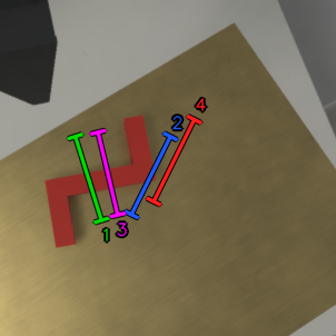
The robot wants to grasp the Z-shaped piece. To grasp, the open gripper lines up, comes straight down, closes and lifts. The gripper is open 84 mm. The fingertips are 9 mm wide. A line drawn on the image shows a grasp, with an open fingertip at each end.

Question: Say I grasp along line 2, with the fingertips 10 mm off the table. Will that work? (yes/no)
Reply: no
